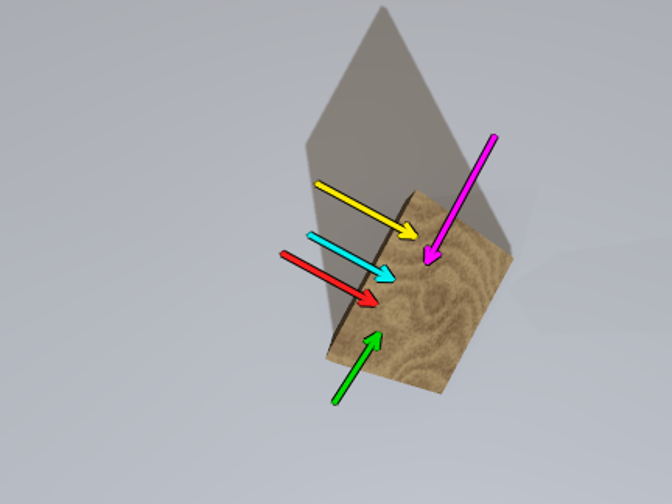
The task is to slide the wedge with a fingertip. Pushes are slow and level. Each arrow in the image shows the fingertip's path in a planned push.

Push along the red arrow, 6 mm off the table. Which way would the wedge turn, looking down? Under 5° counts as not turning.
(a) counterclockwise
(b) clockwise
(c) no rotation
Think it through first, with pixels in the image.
The push goes from (283, 253) to (374, 303).
In the image, it goes mostly right.
The center of mass is at (410, 291).
The push's line passes below the center of mass.
Pushing right, below the center of mass, turns it counterclockwise.
Answer: a
